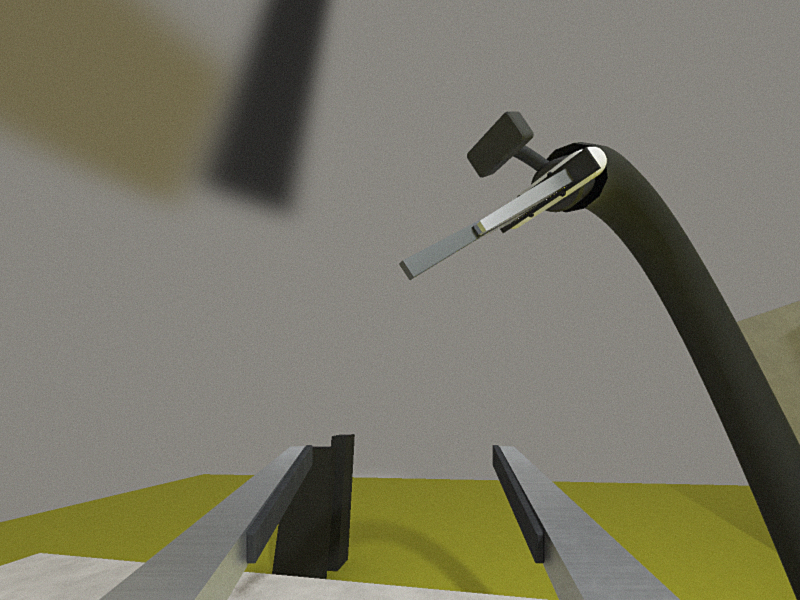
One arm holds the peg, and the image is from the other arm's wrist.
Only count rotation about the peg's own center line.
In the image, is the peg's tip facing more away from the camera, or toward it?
toward
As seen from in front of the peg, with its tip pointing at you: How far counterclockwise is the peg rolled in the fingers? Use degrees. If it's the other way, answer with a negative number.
0.0
